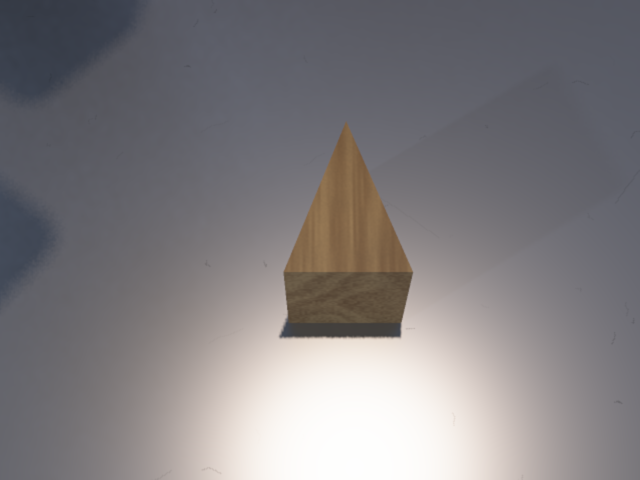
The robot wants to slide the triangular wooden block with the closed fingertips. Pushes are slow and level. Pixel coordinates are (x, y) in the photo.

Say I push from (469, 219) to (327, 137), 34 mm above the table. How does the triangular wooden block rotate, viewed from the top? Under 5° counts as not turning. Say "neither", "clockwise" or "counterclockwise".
counterclockwise
